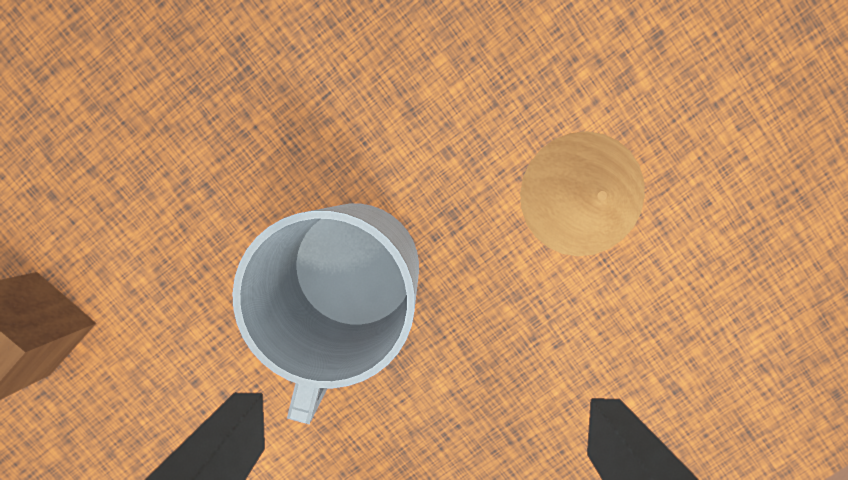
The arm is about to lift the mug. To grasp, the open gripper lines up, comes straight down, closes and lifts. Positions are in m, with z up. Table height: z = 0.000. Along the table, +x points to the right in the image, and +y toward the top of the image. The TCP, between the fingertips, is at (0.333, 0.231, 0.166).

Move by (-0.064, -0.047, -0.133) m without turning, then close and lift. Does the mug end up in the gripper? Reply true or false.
true

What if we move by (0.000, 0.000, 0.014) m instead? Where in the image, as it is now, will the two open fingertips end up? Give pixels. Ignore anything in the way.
(240, 454) and (611, 461)

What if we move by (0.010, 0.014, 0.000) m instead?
(299, 370) and (629, 375)

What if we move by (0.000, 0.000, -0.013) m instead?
(279, 398) and (571, 402)
